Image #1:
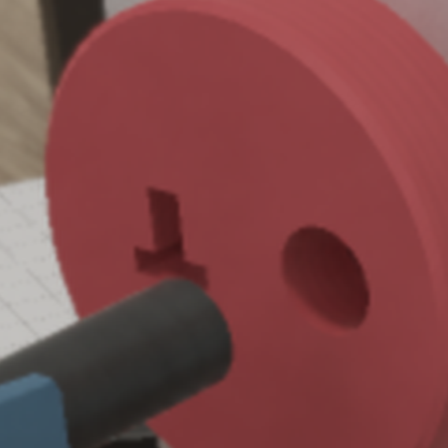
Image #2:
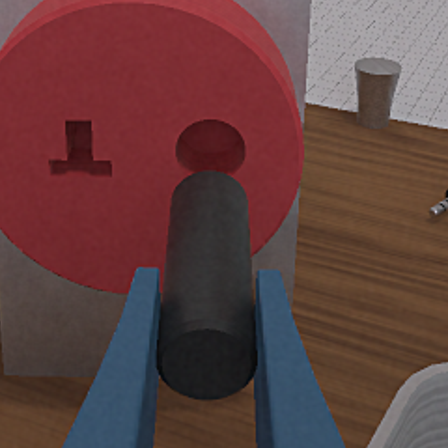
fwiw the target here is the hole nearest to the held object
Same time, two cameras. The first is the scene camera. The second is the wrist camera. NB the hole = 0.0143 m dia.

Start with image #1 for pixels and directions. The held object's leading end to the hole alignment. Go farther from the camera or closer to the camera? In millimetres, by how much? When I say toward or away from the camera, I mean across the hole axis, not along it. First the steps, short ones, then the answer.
Image #1: tip at (194, 329), hole at (324, 281)
Image #2: tip at (209, 202), hole at (210, 151)
Let g be the gap along the axis, d the offset away from image #1's camera, and s the offset downward in image #1
s ≈ -1.9 mm
In image #1 it looks 16.4 mm out along the axis: 0.73 g + 0.69 d = 16.4
In image #2 it looks 0.0 mm across the axis (right is positive): -0.85 d + 0.53 s = 0.0
Solving: g = 23.6 mm, d = -1.2 mm
Final answer: farther, 1.2 mm
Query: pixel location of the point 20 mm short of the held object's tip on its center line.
(75, 390)
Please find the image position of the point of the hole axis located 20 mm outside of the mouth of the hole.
(217, 336)
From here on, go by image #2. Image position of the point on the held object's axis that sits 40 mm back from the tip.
(206, 358)
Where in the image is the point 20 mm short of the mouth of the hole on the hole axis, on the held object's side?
(209, 202)
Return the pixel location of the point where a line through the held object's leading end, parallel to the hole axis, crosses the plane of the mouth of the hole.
(210, 141)
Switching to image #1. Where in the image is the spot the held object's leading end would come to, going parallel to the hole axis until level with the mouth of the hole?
(323, 264)
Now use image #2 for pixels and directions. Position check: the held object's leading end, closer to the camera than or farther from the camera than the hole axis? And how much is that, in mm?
closer, 2.2 mm
